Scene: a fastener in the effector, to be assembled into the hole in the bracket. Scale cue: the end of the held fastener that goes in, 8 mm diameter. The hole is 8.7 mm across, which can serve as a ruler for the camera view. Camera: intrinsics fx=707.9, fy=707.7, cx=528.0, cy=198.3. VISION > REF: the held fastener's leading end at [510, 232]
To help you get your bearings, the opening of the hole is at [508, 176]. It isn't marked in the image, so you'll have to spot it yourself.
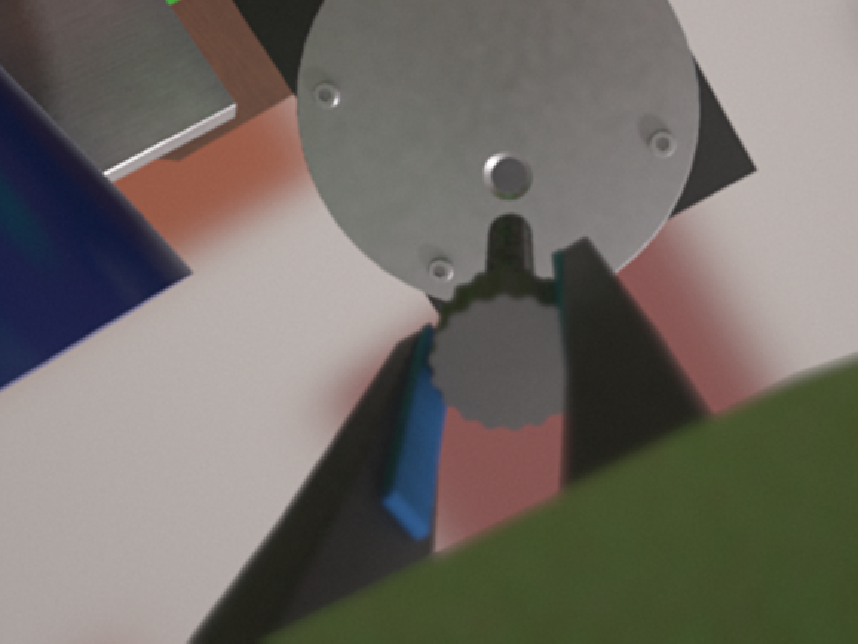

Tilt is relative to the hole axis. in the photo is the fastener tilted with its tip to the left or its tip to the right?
left
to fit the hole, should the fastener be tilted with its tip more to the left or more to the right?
right
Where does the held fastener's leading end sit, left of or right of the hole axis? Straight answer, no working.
right
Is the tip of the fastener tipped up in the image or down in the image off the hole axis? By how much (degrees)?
up, 7 degrees
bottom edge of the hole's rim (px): [508, 194]
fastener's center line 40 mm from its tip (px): [509, 357]
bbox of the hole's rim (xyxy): [489, 158, 526, 194]
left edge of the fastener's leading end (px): [488, 233]
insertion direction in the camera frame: [0.09, -0.22, 0.97]
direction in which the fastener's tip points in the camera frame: [-0.02, -0.34, 0.94]
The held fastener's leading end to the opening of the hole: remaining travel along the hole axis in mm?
Can't tell exactly when looking along the axis: probably 36 to 54 mm. A look from the side would help.
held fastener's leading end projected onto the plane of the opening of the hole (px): [531, 184]
